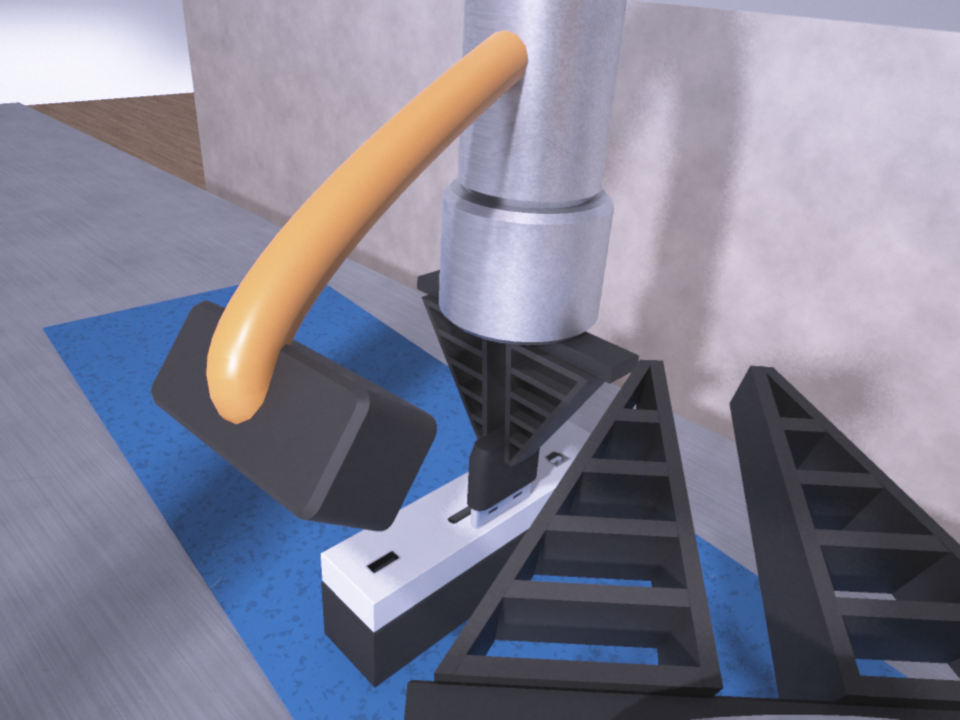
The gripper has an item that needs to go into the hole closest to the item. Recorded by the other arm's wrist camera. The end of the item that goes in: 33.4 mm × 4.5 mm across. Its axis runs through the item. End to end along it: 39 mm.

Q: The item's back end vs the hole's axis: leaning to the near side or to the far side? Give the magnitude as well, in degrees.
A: 0°

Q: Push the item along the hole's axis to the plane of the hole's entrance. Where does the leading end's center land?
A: (500, 512)

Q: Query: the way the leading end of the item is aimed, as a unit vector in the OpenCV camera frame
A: [-0.06, 0.87, 0.48]

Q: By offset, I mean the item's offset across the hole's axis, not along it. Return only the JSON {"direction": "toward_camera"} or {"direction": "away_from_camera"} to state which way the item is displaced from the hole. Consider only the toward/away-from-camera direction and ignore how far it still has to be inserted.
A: {"direction": "toward_camera"}

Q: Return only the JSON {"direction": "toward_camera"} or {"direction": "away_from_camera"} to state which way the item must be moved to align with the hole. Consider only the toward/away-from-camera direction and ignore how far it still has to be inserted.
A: {"direction": "away_from_camera"}

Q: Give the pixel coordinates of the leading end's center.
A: (500, 508)

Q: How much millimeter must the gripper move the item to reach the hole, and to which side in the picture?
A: 10 mm to the left

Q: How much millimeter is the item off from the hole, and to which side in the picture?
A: 10 mm to the right

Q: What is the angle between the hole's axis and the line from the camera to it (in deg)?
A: 50

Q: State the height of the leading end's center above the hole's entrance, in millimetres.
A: 2
